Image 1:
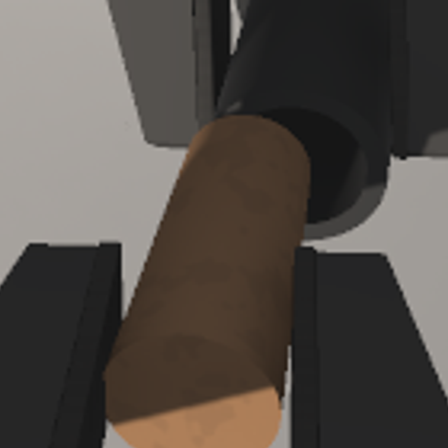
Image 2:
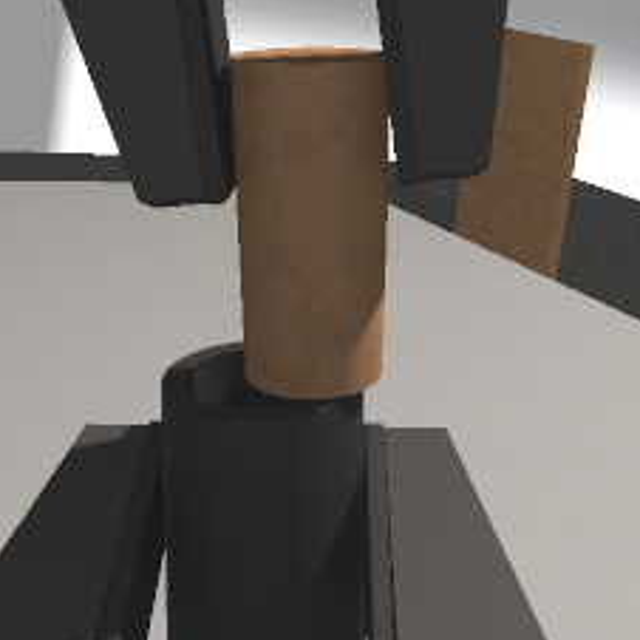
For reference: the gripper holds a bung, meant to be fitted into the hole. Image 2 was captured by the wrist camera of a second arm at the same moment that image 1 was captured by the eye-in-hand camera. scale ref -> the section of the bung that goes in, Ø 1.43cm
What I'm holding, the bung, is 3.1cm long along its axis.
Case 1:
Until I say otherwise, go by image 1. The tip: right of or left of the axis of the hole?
left
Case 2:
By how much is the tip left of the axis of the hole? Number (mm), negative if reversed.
4.9
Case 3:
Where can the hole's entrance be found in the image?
(295,167)
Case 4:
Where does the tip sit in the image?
(248,167)
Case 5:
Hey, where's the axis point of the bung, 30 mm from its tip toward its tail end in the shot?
(191,397)
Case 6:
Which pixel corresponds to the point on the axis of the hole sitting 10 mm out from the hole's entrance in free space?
(283,232)
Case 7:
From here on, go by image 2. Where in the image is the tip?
(313,370)
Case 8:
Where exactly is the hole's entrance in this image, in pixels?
(263,376)
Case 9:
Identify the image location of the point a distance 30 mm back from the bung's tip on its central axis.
(311,63)
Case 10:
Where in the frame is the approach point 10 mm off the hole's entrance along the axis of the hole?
(261,275)
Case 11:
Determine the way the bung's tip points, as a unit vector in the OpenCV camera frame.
[0.01, 1.00, 0.10]
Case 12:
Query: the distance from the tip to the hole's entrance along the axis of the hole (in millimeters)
0.6 mm
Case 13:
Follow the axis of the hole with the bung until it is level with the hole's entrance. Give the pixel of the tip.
(313,377)
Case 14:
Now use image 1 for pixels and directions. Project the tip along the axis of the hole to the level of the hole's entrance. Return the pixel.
(249,163)
